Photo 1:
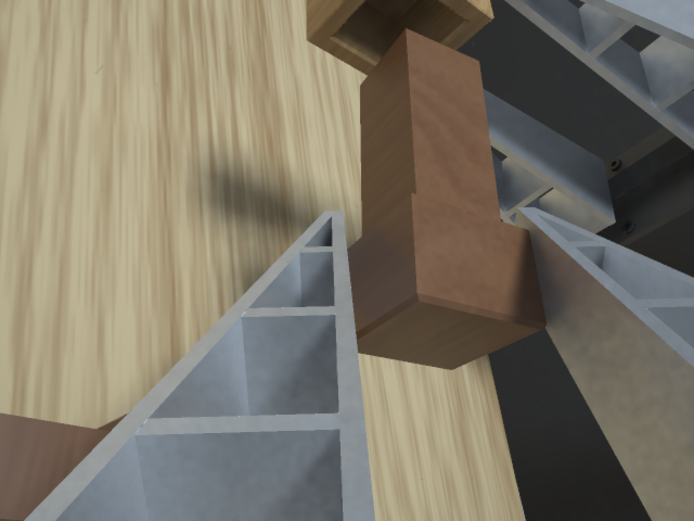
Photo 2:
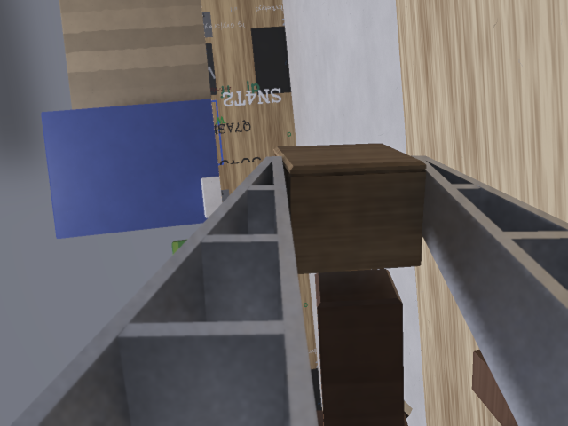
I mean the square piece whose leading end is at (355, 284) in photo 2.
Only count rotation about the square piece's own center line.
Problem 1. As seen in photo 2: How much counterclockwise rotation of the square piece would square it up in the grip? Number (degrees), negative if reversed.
-27.8
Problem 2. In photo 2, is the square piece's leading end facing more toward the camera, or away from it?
toward
